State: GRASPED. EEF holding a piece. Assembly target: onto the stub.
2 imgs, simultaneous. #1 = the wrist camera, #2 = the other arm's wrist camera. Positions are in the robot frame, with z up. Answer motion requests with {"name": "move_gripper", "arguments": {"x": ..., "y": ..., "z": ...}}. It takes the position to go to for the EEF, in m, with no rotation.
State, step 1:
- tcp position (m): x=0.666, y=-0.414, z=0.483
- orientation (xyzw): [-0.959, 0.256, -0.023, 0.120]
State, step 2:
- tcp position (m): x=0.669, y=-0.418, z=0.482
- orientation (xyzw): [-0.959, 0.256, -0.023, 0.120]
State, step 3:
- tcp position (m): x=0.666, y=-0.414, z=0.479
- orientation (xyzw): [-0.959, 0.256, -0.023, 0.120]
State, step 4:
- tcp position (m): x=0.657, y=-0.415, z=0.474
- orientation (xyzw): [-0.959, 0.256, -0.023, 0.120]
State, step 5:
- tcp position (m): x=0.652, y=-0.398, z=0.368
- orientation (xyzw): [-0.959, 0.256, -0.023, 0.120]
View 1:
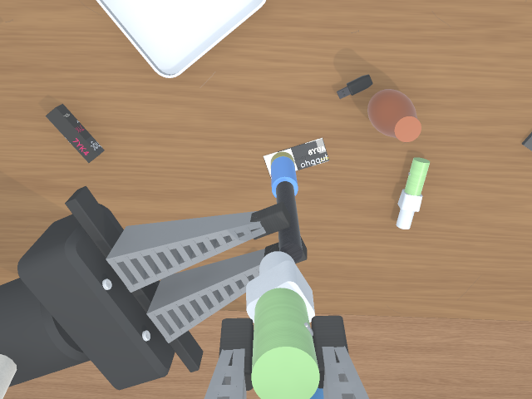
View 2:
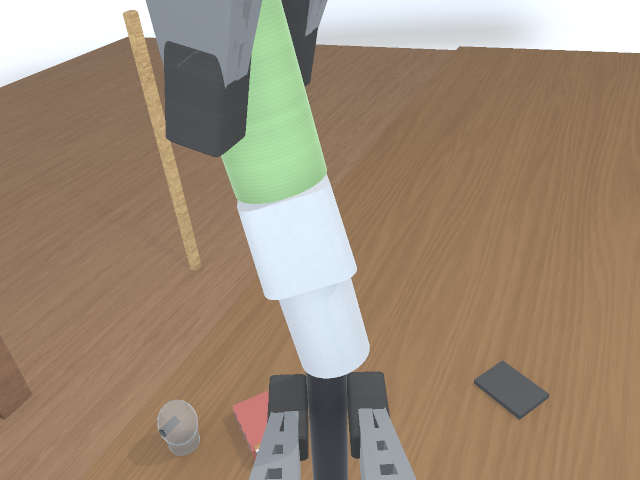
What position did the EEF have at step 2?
x=0.669, y=-0.418, z=0.482
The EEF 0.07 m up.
{"name": "move_gripper", "arguments": {"x": 0.652, "y": -0.398, "z": 0.438}}
